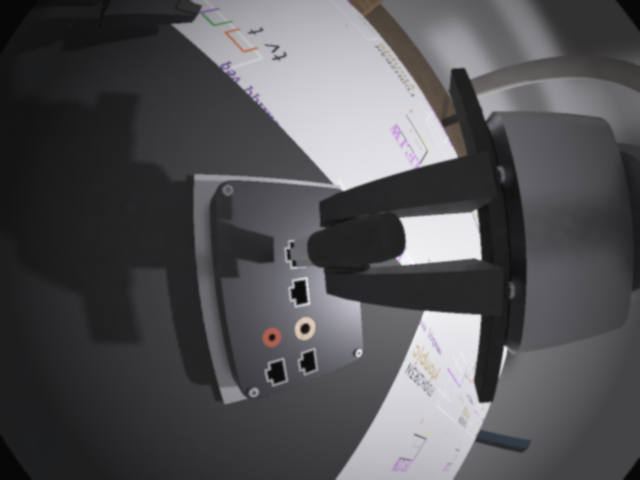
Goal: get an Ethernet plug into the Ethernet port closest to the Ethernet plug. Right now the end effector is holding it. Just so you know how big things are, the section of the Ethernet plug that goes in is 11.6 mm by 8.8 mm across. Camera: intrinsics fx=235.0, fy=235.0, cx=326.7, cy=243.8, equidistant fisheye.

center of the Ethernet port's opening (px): [297, 254]
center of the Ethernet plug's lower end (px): [301, 253]
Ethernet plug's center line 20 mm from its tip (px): [329, 248]
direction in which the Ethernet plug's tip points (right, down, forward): [-0.59, 0.13, 0.80]
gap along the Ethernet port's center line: 9.8 mm
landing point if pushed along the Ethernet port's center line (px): [291, 254]
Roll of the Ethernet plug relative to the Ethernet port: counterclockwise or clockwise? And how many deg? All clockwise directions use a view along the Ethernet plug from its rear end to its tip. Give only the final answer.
0°
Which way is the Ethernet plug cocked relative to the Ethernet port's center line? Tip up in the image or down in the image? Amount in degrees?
3° down
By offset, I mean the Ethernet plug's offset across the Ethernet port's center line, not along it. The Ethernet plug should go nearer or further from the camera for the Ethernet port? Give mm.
Further, 3.2 mm.
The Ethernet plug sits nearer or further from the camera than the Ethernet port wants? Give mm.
Nearer, 3.2 mm.
